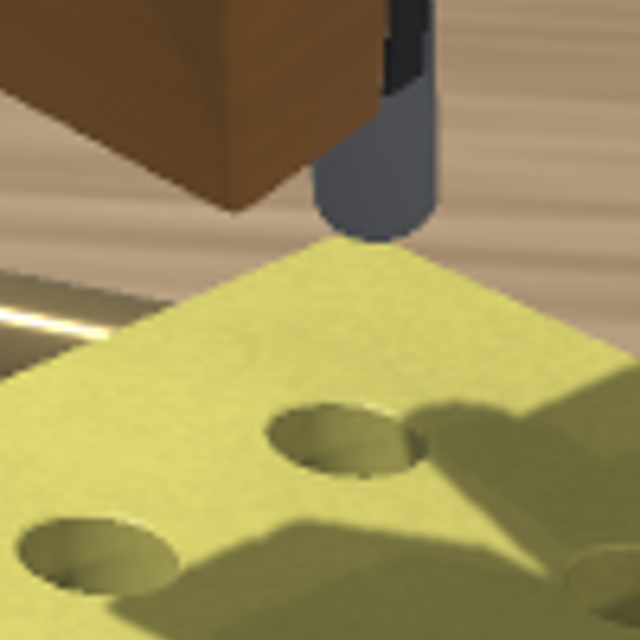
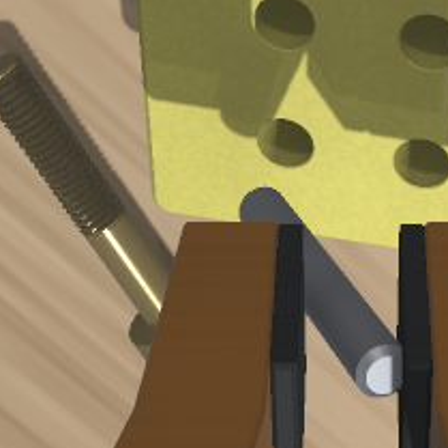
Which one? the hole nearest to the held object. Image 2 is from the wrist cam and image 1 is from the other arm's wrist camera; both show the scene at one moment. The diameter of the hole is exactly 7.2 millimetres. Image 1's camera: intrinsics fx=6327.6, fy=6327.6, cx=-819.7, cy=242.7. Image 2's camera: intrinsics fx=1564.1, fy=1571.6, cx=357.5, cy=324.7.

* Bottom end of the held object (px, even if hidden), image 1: [376, 197]
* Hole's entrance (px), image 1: [346, 437]
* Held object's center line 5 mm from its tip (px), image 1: [373, 142]
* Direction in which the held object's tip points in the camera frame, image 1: [0.19, 0.49, 0.85]
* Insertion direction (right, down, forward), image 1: [-0.03, 0.89, 0.46]
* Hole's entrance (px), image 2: [284, 144]
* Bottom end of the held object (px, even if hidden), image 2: [260, 206]
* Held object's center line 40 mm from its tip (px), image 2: [377, 363]
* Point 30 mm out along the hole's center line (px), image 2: [218, 304]
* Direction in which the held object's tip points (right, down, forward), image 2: [-0.33, -0.44, 0.83]
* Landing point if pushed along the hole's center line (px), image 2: [286, 144]
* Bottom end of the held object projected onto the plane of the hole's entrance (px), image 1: [344, 439]

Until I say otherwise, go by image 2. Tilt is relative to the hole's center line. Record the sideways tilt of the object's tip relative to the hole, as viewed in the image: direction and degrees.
Left, 23.7°

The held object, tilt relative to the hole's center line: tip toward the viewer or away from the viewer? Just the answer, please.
Away

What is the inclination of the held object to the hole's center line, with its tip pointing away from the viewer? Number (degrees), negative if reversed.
26.2

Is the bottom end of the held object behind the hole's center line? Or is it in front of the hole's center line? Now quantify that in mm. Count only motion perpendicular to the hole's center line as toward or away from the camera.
0 mm
